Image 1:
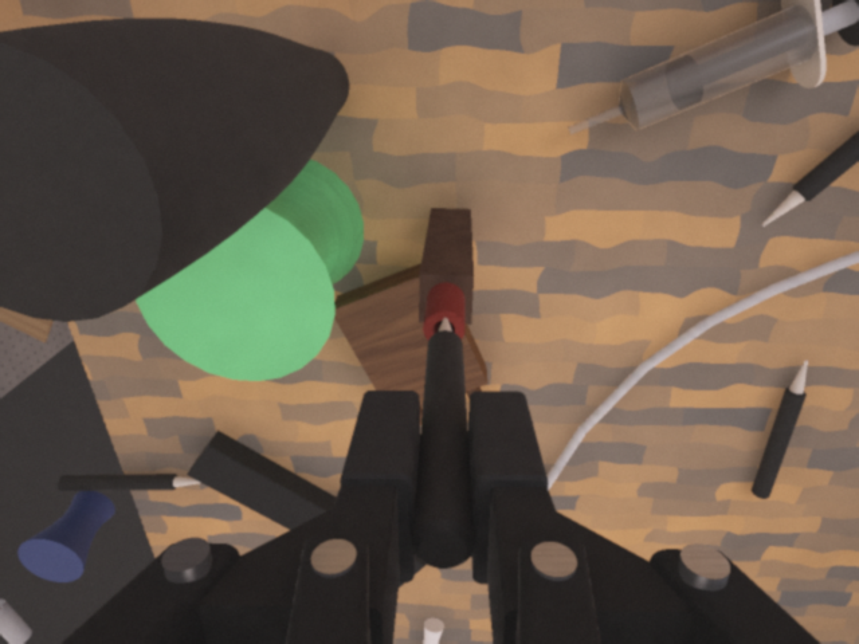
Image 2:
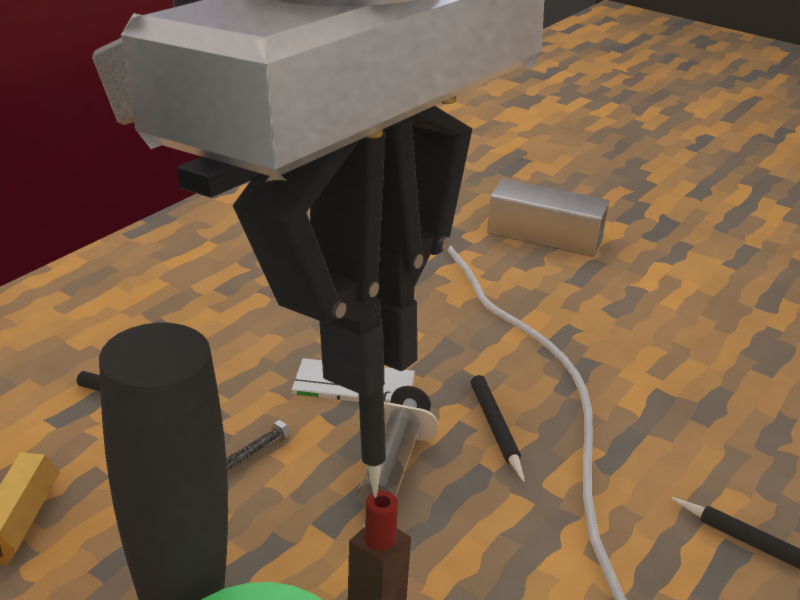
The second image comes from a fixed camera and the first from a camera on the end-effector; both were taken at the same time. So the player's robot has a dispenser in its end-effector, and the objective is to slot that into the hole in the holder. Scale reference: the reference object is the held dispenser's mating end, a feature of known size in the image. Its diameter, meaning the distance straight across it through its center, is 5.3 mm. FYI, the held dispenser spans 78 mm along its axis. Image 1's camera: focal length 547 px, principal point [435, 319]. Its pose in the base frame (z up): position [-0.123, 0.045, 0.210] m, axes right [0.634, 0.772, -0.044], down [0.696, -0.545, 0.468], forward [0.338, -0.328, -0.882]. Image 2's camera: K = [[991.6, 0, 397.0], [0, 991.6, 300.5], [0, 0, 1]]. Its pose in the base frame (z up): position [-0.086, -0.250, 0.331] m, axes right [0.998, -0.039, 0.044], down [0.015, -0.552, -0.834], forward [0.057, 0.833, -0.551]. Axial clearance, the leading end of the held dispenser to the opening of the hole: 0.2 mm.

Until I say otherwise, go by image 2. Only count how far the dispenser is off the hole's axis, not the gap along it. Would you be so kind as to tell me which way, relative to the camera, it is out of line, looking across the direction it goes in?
Away from the camera
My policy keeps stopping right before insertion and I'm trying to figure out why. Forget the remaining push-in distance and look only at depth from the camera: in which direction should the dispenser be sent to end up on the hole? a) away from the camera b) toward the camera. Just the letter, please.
b
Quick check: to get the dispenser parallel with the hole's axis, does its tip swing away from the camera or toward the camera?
away
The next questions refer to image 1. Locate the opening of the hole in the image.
[444, 330]
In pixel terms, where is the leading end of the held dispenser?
[445, 319]
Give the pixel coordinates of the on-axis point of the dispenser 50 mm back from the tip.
[444, 427]
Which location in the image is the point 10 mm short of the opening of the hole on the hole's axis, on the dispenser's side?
[442, 349]
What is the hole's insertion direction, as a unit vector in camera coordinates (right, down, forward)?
[0.04, -0.47, 0.88]
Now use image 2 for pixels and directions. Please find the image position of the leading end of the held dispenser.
[375, 496]
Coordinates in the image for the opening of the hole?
[382, 501]
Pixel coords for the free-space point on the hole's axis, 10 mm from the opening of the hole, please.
[383, 480]
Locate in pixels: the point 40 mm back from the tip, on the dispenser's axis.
[371, 401]
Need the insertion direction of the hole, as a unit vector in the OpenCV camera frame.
[-0.04, 0.83, 0.55]
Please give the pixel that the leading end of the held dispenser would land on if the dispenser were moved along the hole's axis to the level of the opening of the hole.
[375, 496]
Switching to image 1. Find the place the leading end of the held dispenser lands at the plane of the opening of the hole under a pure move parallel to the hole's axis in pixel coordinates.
[445, 319]
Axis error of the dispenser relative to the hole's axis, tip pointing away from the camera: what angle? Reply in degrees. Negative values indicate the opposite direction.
6
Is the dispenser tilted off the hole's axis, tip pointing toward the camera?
no
